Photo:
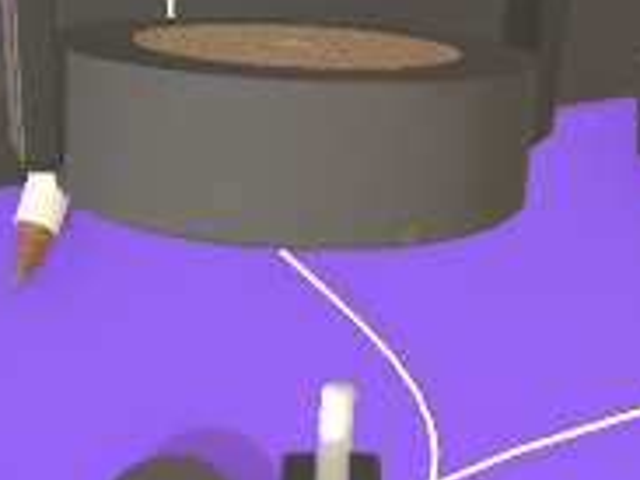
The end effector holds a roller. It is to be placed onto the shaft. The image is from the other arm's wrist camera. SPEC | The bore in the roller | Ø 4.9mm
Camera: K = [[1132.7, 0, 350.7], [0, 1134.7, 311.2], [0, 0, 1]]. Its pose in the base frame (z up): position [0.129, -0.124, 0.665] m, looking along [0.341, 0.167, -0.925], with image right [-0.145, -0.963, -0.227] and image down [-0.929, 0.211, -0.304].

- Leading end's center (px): (293, 184)
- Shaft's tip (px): (338, 385)
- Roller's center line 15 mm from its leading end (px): (297, 55)
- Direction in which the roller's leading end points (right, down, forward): [-0.05, 0.94, 0.34]
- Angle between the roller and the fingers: 6 deg
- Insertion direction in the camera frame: [-0.06, 0.94, 0.34]
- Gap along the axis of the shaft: 28.7 mm
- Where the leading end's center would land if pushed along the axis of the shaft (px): (282, 407)
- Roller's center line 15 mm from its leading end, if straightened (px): (299, 55)
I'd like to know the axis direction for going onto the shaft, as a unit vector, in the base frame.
[-0.75, 0.32, -0.58]
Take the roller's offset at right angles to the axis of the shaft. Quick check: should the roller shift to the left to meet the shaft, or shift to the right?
It should shift to the right.
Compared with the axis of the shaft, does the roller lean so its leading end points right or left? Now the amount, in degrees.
Right, 1 deg
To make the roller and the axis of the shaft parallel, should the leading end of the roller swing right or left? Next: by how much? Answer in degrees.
Left, 1 deg
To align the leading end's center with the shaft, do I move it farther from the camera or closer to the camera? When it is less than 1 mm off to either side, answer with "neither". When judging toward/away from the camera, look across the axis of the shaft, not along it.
Farther
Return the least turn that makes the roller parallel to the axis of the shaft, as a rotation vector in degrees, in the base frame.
[0, 0, 0]
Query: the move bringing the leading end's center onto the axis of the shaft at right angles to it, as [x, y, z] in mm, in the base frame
[3.7, -6.0, -7.9]
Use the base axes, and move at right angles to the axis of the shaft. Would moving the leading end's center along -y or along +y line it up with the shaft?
-y
